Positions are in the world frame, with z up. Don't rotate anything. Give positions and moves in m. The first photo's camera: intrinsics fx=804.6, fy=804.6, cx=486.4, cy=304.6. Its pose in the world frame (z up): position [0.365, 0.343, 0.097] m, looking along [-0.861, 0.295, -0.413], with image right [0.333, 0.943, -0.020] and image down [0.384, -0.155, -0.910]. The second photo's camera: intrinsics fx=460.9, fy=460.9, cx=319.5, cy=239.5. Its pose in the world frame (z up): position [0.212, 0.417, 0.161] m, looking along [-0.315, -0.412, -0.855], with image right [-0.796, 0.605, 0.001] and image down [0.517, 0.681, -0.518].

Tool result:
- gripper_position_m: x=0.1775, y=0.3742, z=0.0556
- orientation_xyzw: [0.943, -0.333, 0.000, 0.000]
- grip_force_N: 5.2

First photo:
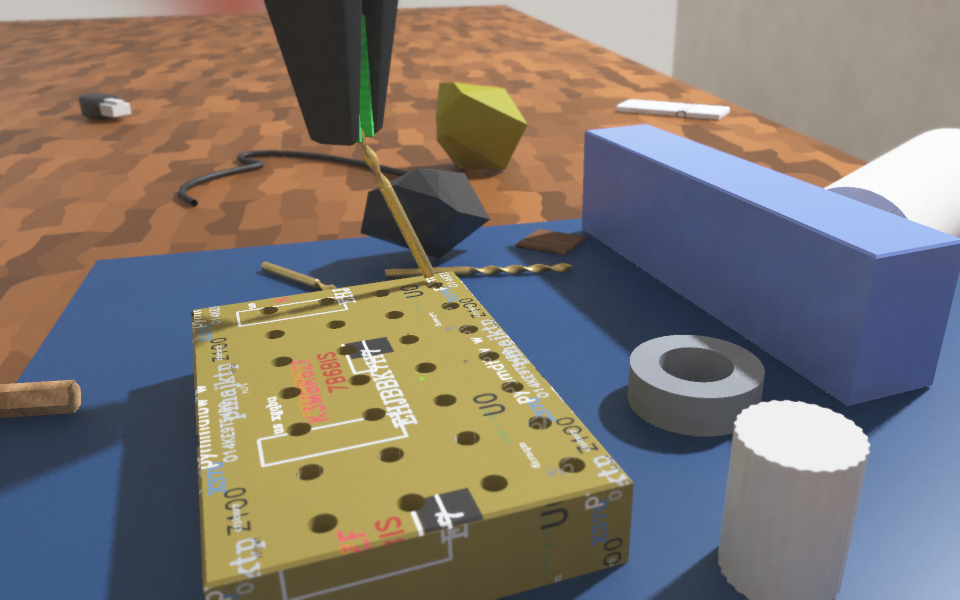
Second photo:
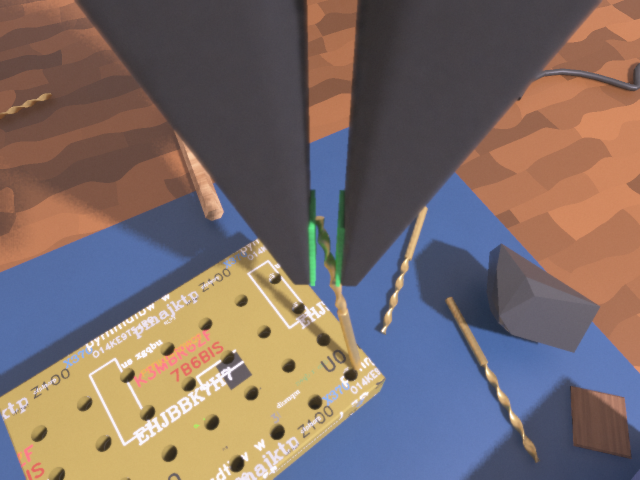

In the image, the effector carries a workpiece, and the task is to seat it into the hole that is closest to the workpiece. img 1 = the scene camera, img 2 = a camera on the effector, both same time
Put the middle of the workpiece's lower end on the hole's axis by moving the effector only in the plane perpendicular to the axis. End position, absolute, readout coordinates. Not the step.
x=0.1802, y=0.3745, z=0.0556
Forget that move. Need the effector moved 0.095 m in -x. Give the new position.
x=0.0825, y=0.3742, z=0.0556
